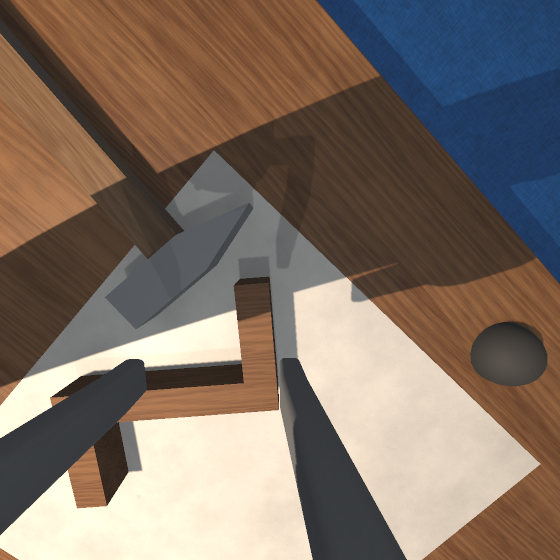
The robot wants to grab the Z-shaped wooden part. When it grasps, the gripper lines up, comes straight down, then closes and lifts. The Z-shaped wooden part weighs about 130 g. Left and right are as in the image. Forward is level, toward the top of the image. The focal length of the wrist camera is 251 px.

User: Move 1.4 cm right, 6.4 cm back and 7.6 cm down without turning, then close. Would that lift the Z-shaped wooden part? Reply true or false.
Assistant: false

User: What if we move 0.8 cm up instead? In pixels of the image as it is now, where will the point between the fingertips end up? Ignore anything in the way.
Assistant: (207, 386)

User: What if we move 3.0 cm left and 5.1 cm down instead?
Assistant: (186, 334)

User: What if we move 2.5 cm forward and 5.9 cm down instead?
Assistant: (233, 295)

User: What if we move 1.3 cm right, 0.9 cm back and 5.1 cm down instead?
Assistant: (252, 346)

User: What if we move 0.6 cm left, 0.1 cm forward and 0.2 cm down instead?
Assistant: (202, 371)

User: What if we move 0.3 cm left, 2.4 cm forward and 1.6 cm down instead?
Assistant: (212, 316)

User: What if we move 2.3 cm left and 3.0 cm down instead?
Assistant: (186, 347)
